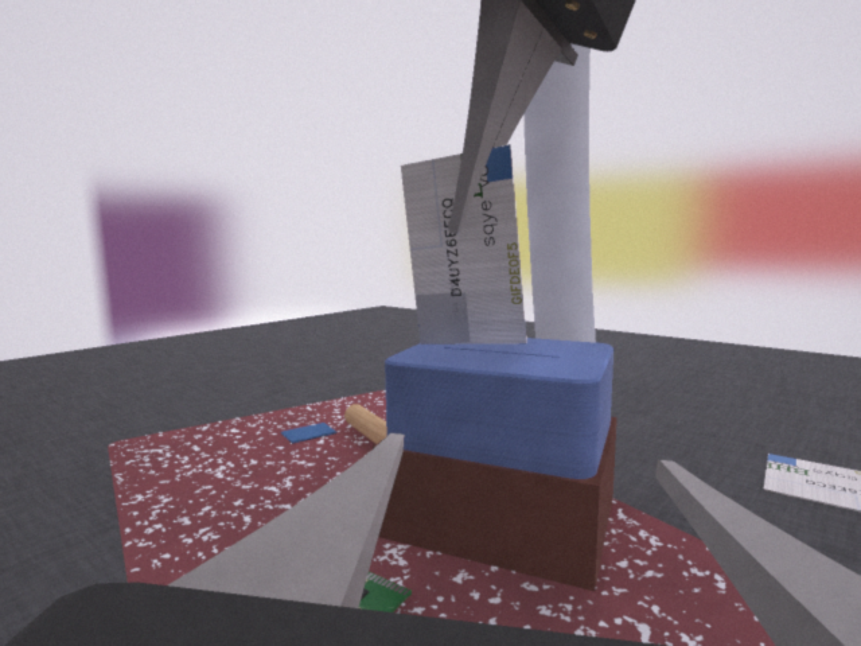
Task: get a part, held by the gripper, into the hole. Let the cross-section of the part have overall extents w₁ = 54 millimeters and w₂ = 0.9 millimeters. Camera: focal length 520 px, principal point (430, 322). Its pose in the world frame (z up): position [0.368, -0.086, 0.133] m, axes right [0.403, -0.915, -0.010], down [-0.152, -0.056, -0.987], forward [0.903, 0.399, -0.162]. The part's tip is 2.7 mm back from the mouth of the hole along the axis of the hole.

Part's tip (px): (470, 344)
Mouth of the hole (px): (498, 352)
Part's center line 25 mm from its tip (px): (465, 291)
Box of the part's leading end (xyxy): [422, 343, 523, 344]
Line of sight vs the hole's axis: 78 degrees
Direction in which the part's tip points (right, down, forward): [0.11, 0.98, 0.15]
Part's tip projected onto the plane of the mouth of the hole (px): (470, 349)
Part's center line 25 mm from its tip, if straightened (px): (471, 290)
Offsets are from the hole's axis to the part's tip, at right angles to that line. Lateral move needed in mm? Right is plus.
13.0 mm
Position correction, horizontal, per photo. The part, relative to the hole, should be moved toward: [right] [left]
Right
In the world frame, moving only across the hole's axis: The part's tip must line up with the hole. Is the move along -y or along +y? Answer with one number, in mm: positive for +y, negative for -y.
-13.7
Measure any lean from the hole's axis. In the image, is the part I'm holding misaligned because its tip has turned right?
Yes
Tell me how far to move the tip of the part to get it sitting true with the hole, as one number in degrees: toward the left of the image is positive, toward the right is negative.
6°
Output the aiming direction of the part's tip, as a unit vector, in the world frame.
[0.03, -0.09, -1.00]
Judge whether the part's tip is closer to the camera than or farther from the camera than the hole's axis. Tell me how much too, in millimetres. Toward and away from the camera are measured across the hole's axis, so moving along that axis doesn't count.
Hard to tell from this view: somewhere between 2.0 mm farther and 14.0 mm farther. I'd look again from closer, or from another side.
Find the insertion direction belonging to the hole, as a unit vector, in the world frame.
[0.00, 0.00, -1.00]
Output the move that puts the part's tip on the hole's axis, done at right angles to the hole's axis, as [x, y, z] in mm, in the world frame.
[-0.3, -13.7, 0.0]
